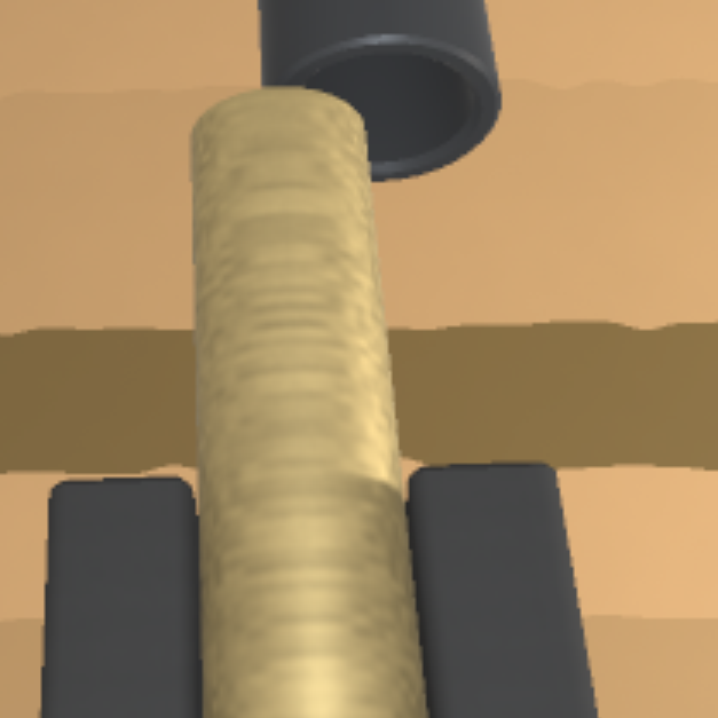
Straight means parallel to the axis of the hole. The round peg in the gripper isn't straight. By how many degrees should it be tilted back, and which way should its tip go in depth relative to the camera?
3°, tip away from the camera

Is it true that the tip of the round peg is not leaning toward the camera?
No

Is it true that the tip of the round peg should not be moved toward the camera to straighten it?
Yes

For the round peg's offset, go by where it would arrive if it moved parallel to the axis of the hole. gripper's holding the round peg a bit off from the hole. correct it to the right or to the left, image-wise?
to the right
